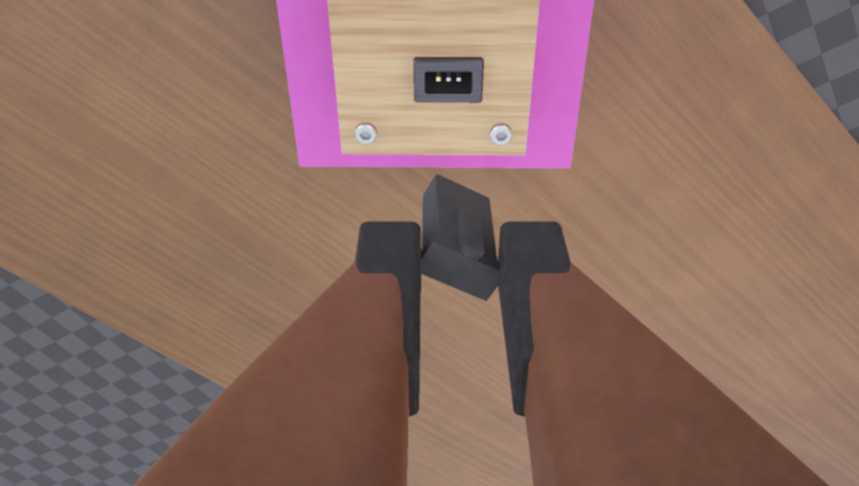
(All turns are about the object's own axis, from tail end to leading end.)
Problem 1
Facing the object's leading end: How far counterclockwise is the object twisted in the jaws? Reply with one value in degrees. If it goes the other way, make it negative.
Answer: 28
